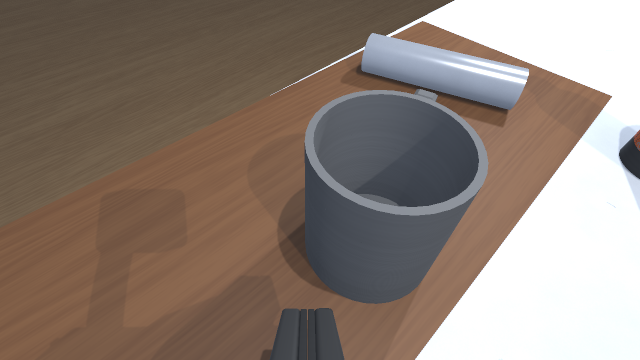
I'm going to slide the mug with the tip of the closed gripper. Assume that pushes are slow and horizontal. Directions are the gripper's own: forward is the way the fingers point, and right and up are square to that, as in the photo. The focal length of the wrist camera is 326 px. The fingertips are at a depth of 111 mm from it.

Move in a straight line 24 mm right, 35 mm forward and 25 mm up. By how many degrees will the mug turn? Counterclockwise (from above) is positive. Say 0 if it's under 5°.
0

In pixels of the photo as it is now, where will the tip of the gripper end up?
(363, 223)

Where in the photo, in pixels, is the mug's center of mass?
(380, 199)

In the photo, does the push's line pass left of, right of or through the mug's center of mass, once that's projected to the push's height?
Through it

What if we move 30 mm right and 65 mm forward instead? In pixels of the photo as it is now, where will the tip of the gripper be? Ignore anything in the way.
(364, 248)

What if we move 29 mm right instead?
(391, 328)

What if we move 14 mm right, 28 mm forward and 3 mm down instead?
(340, 291)

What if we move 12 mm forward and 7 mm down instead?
(307, 323)

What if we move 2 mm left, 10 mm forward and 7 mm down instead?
(302, 328)

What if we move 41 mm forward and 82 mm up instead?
(309, 87)

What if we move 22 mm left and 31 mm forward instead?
(255, 281)
